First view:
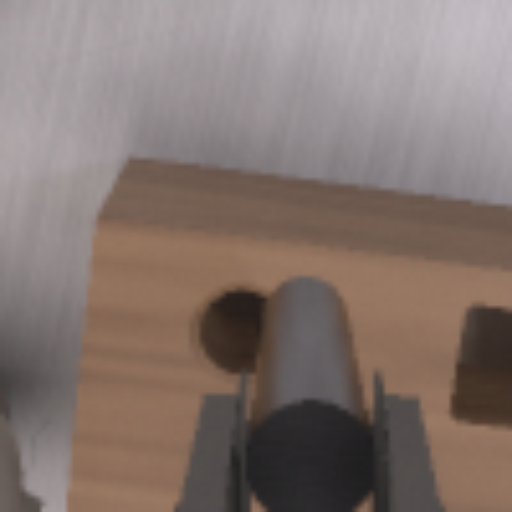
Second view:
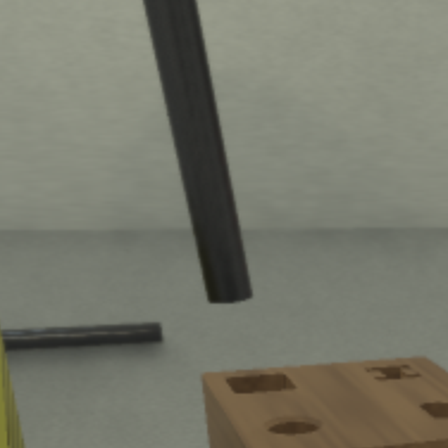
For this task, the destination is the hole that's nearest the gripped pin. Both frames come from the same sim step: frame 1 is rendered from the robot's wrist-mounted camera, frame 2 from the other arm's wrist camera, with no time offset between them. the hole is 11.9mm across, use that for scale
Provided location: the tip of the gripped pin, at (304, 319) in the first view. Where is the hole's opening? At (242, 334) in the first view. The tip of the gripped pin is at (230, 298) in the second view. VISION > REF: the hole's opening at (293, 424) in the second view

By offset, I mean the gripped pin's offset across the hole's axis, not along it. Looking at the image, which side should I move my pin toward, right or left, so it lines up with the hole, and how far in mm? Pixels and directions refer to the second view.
Right, 11.8 mm
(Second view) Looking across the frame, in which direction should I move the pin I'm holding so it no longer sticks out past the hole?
To the right.
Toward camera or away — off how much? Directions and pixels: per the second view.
5.1 mm away from the camera.
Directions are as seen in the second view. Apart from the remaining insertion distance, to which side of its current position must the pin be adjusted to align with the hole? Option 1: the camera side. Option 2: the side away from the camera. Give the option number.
1
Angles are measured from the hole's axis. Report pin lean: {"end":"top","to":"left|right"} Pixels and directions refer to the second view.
{"end":"top","to":"left"}
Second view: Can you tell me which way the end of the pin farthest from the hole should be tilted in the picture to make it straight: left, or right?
Right
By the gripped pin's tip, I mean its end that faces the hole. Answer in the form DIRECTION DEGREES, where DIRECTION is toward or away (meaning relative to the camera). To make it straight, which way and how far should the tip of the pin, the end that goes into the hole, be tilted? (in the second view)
toward 2
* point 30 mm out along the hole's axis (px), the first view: (233, 399)
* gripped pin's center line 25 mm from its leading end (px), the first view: (306, 352)
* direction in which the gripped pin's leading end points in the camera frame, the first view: [0.01, -0.22, 0.98]
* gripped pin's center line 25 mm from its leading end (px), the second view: (206, 180)
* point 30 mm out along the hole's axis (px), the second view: (284, 297)
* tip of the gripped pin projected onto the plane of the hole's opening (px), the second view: (242, 420)
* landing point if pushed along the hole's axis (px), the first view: (305, 265)
